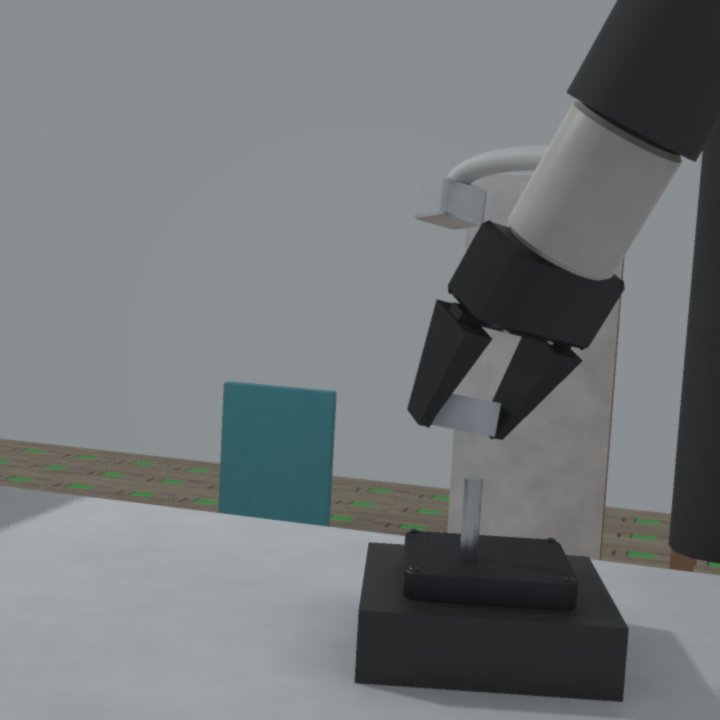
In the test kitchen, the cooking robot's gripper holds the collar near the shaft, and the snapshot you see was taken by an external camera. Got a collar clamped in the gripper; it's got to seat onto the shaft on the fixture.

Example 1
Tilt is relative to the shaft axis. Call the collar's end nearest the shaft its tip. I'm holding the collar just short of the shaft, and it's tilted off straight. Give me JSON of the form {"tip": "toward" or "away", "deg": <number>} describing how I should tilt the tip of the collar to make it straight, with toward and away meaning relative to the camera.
{"tip": "away", "deg": 8}
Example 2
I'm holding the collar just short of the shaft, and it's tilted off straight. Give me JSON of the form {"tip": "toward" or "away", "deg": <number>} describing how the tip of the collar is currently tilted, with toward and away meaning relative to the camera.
{"tip": "toward", "deg": 8}
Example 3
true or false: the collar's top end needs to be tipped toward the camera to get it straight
true
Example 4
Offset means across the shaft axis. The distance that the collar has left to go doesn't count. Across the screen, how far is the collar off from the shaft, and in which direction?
13 mm to the left
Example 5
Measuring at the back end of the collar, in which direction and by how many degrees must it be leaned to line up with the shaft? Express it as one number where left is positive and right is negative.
+7°
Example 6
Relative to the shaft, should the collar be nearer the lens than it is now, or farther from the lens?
Nearer
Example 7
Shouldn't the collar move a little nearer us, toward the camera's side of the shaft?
Yes
